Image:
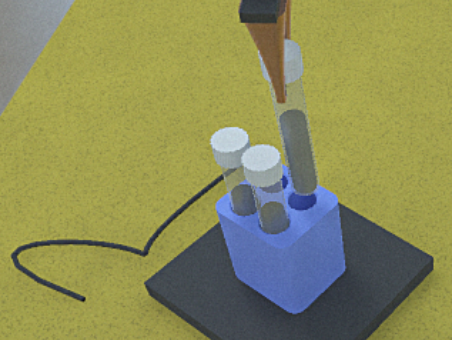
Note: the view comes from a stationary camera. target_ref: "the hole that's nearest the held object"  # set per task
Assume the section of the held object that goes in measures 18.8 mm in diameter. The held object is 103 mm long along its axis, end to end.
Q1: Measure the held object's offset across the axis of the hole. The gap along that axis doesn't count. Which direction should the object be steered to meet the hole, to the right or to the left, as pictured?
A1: It should be steered to the left.

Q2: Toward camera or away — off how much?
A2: 6 mm toward the camera.

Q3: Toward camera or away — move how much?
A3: 6 mm away from the camera.
